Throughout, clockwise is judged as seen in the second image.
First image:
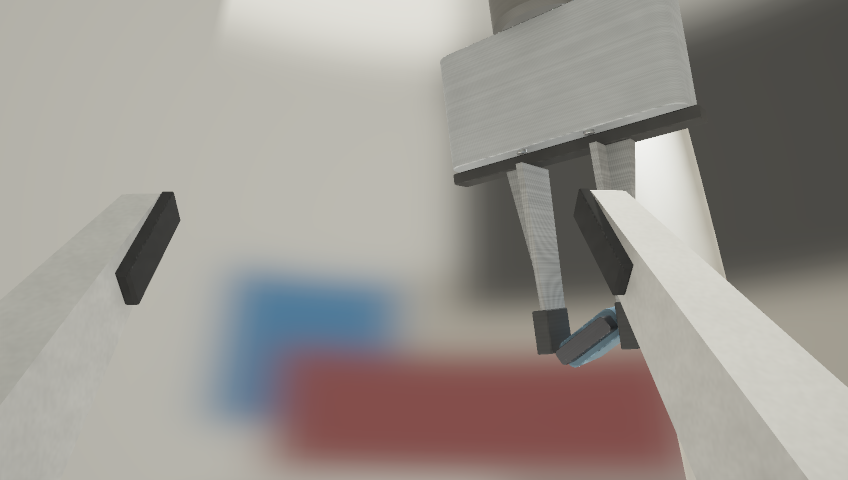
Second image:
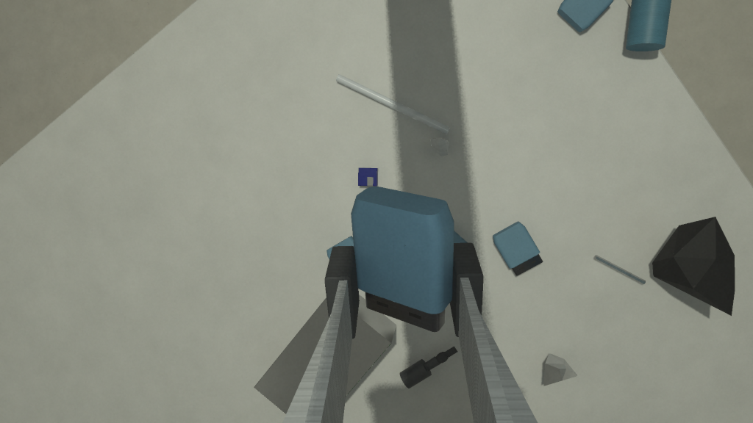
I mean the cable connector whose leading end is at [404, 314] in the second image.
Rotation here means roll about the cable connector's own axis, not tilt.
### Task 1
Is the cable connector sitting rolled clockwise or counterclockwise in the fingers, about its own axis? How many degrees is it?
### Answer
Clockwise, 30°

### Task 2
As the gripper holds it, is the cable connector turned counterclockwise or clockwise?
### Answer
Clockwise
